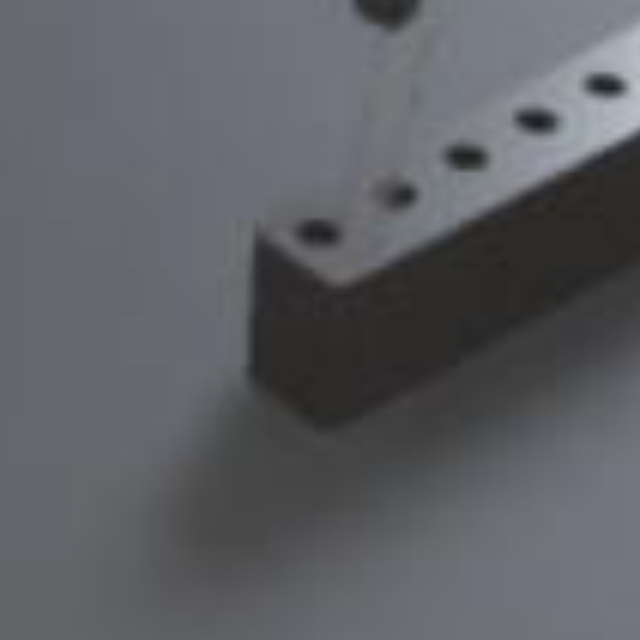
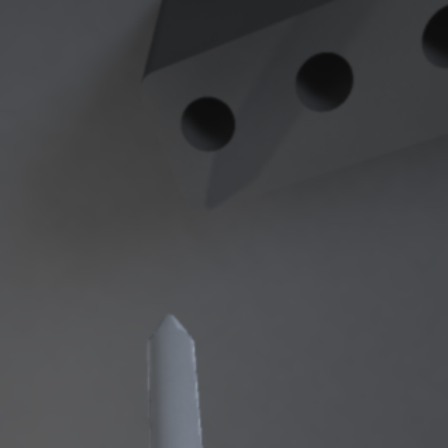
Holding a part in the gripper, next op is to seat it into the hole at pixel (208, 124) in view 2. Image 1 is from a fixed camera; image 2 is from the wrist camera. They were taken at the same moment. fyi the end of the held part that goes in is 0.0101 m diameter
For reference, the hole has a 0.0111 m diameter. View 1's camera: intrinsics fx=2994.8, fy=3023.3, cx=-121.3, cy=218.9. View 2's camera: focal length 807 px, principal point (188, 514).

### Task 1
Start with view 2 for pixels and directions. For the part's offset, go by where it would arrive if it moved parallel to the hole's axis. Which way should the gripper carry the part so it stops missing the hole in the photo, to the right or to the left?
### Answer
It should carry it to the right.
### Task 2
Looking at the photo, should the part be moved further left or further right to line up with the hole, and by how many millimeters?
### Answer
Further right, 2.6 mm
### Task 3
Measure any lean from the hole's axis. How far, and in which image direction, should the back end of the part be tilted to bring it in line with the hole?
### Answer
7° to the left
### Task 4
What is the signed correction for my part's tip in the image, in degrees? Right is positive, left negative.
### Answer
7°
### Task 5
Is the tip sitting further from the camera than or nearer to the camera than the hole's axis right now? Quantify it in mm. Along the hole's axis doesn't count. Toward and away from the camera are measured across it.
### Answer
35.6 mm further
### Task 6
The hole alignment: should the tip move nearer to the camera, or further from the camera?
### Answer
Nearer
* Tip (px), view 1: (352, 267)
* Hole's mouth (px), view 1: (319, 233)
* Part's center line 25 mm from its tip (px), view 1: (373, 172)
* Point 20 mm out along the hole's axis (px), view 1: (323, 162)
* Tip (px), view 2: (169, 319)
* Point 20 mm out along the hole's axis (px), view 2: (201, 176)
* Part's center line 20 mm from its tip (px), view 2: (172, 381)
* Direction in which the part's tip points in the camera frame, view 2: [-0.05, -0.79, 0.61]
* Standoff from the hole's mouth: 17.5 mm
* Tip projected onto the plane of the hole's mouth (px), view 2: (175, 272)
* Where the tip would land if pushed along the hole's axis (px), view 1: (347, 330)
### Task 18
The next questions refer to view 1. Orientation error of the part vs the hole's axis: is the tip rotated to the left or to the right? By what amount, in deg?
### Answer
7 degrees left
